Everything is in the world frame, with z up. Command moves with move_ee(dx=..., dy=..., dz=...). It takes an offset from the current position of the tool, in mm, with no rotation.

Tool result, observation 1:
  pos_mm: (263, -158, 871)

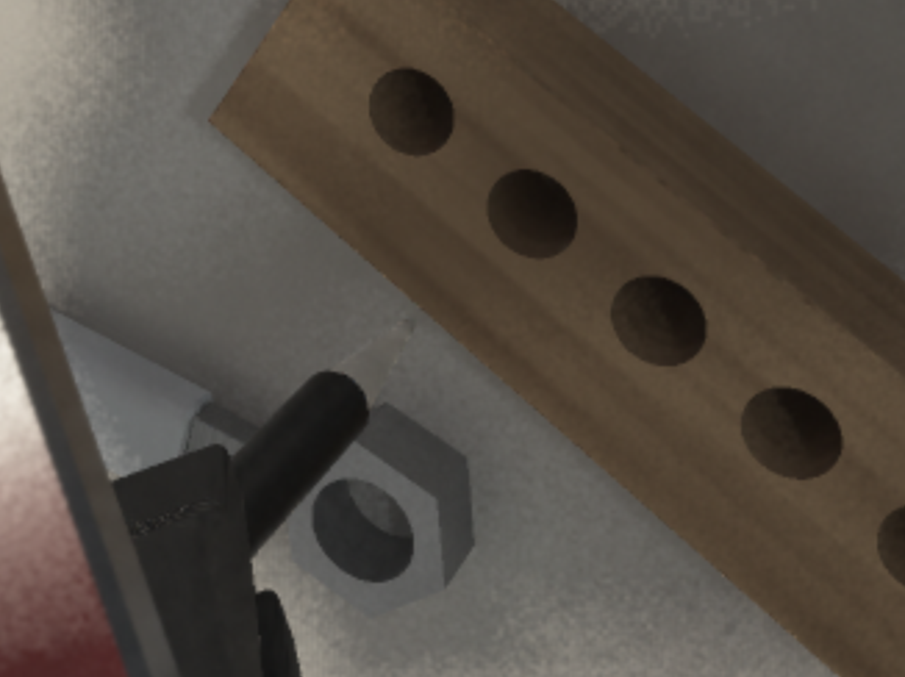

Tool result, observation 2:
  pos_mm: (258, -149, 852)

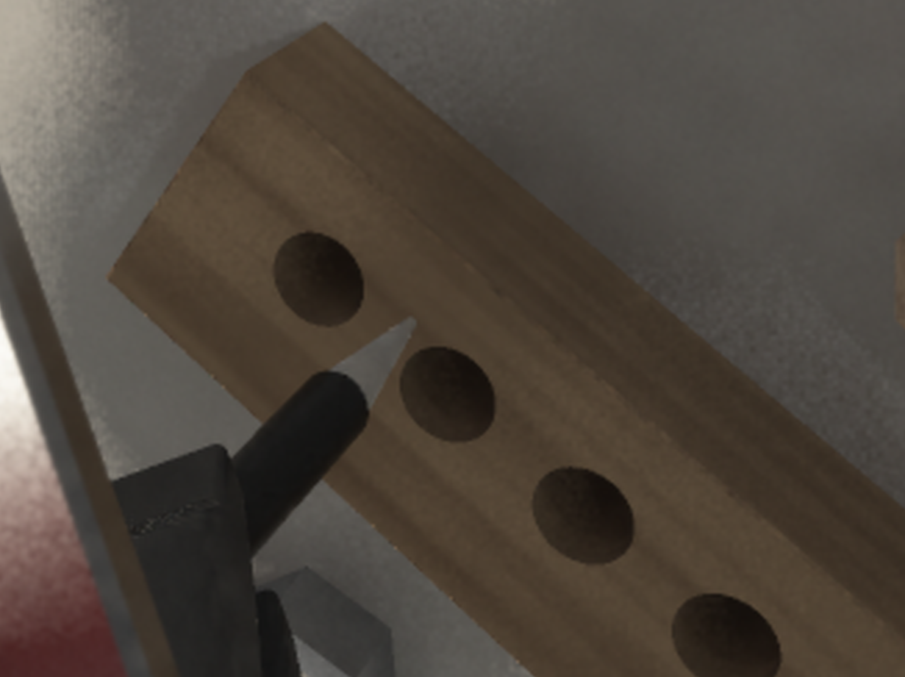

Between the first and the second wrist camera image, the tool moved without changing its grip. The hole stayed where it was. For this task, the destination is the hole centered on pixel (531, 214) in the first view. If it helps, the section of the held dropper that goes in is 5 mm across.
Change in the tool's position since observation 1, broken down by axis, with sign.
(-5, 9, -19)
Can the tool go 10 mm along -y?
move_ee(dx=0, dy=-10, dz=0)
